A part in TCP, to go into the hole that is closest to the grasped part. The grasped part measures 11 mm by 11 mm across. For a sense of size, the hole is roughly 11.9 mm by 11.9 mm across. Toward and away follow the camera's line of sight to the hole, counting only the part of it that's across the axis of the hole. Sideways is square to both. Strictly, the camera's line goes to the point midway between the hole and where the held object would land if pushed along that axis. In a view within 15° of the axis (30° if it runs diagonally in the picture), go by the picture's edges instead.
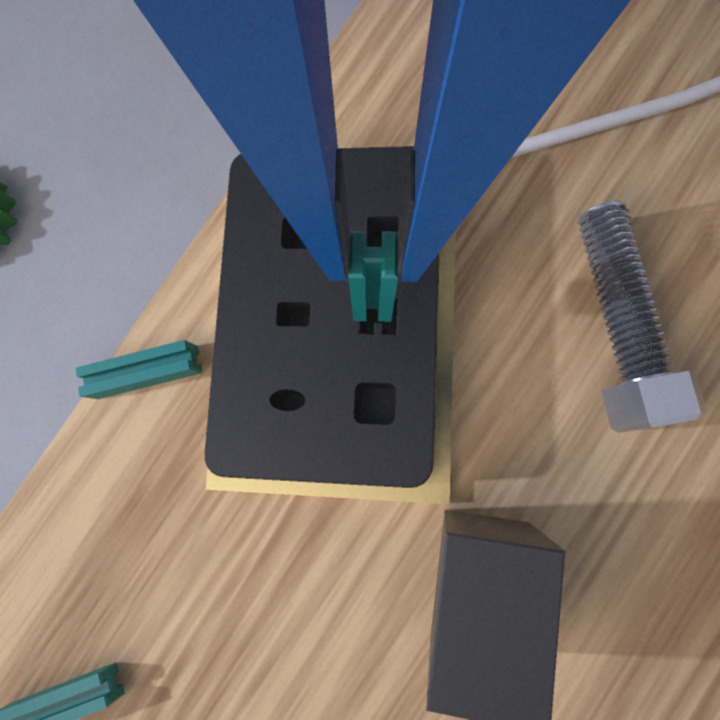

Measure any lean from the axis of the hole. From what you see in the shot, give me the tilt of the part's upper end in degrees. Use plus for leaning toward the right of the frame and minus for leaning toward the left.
6°
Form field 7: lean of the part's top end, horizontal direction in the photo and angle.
Right, 6°
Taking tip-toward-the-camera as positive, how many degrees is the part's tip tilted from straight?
-3 degrees
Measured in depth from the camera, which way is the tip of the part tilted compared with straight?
Away from the camera
